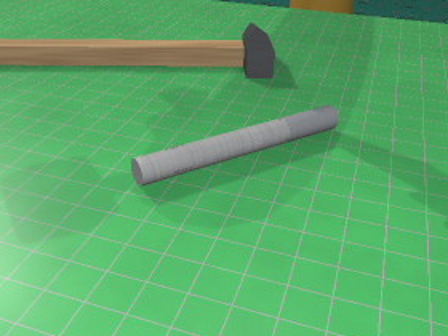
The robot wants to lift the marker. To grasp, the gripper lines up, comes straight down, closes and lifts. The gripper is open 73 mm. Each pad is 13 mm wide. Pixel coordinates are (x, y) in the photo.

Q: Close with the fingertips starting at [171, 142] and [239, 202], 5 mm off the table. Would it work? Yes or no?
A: Yes
